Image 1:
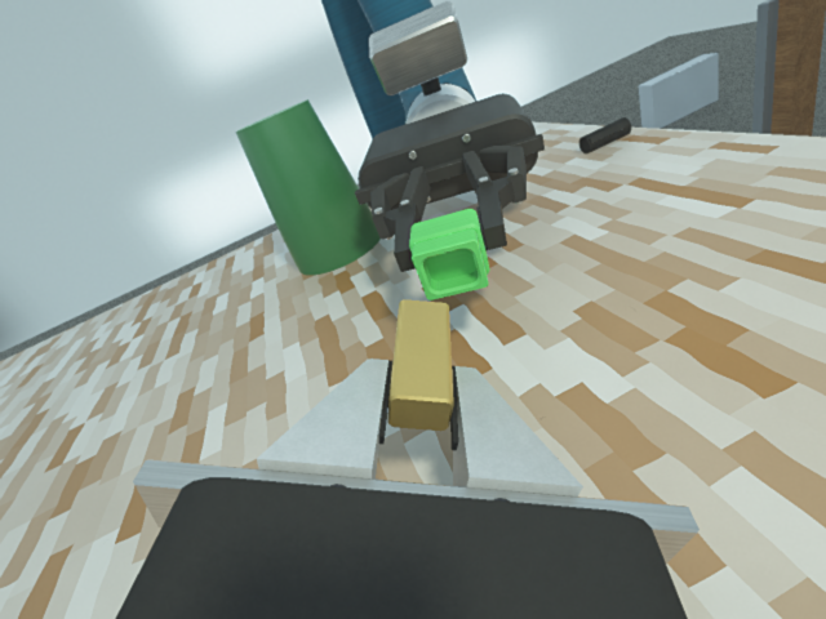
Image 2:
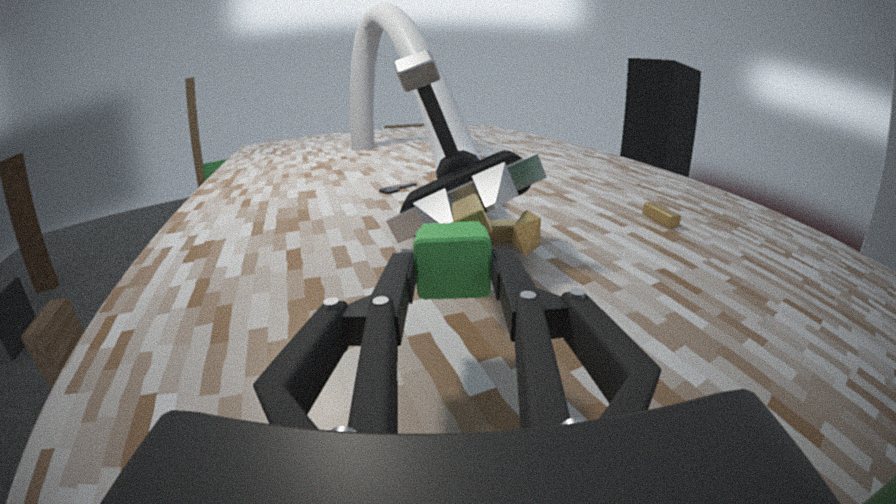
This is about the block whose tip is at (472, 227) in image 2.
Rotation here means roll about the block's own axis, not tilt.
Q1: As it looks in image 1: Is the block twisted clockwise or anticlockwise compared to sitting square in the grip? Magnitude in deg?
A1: 0°
